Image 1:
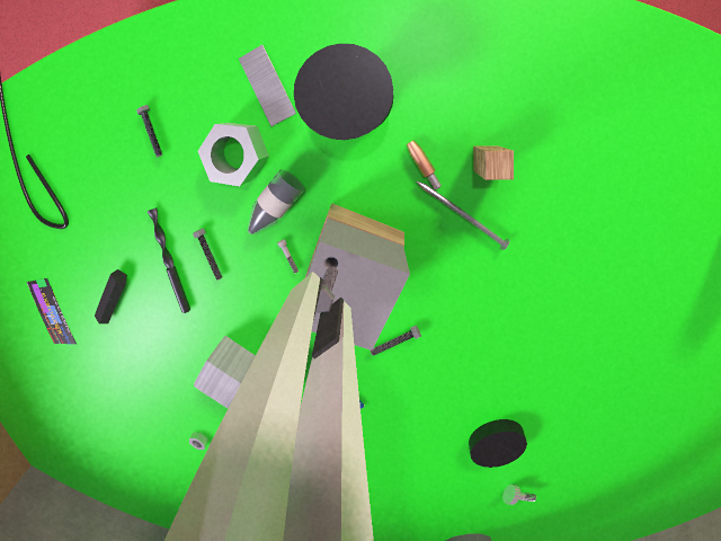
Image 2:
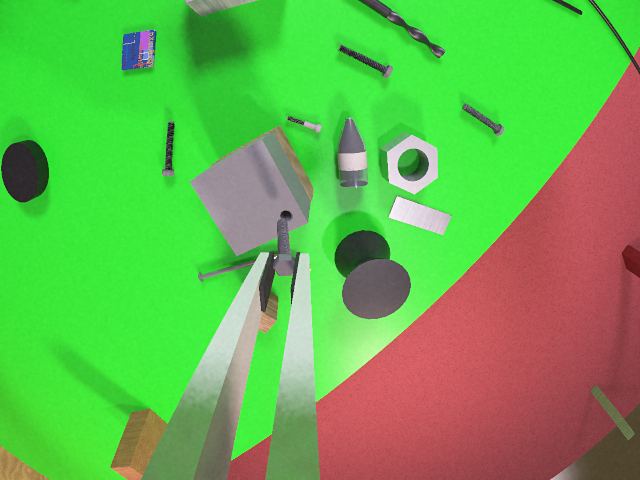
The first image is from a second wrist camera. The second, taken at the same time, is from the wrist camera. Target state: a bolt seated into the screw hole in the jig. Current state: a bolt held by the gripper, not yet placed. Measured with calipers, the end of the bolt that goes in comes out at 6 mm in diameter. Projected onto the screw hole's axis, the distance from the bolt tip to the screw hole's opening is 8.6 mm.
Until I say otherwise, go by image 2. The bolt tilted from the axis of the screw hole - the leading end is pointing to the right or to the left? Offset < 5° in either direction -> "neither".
Left
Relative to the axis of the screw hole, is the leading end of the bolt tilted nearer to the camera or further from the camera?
Nearer
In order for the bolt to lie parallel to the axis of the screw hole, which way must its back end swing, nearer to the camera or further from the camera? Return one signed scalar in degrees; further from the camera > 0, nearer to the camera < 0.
-3
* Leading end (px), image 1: [332, 271]
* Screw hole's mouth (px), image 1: [331, 263]
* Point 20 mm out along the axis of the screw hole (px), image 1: [328, 281]
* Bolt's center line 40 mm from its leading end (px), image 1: [320, 300]
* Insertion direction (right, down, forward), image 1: [0.01, -0.43, 0.90]
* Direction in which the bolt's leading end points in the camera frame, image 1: [0.04, -0.27, 0.96]
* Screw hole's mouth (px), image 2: [285, 216]
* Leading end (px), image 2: [282, 223]
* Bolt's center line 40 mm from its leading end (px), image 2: [285, 266]
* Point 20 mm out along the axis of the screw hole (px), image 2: [281, 231]
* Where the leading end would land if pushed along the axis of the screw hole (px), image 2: [284, 217]
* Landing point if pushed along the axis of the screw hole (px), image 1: [333, 264]
